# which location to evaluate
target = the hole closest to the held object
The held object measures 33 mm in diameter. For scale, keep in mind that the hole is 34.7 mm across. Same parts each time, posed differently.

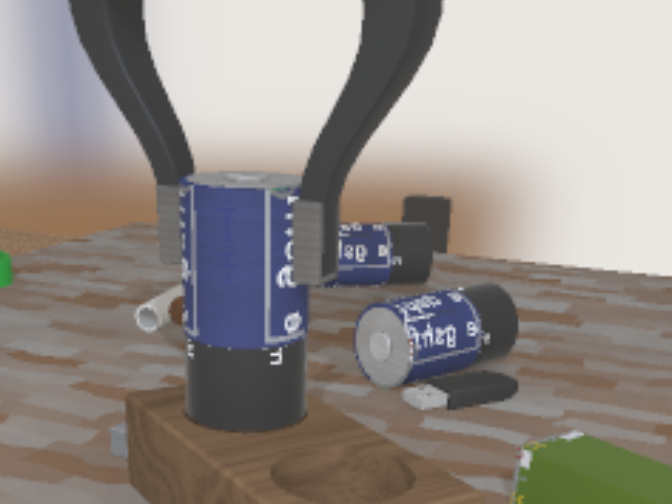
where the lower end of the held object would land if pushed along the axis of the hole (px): [246, 411]

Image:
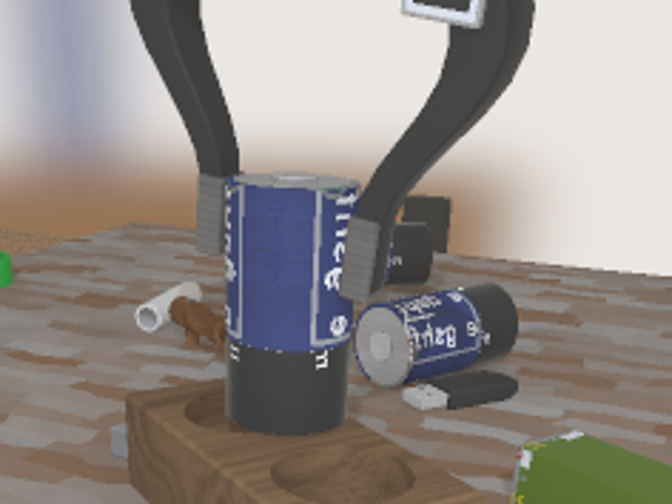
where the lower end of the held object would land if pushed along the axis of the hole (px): [286, 416]

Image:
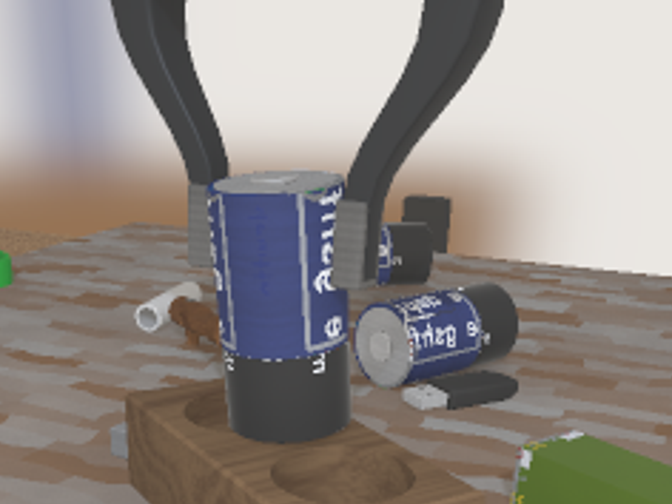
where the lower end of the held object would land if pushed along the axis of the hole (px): [290, 424]

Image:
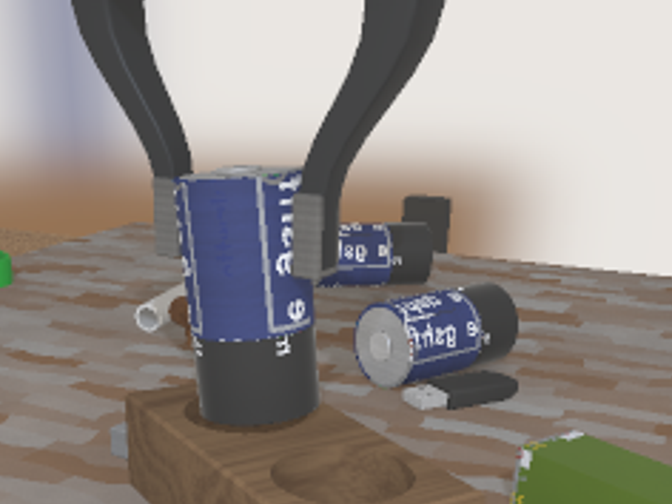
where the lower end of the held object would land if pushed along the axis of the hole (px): [260, 413]

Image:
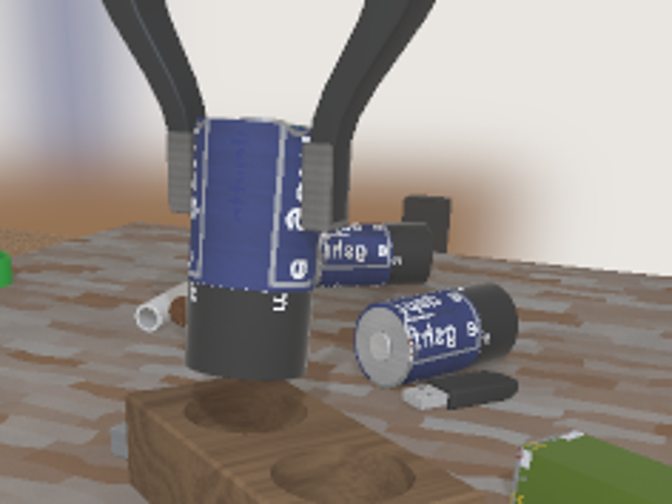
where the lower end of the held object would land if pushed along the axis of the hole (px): [245, 413]

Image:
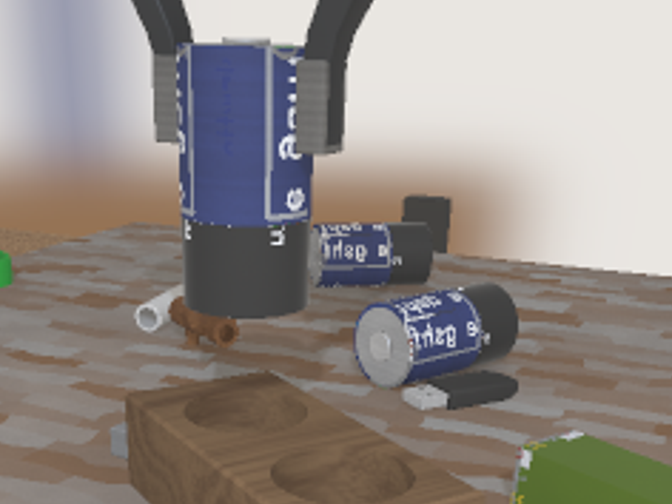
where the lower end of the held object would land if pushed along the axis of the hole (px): [246, 410]
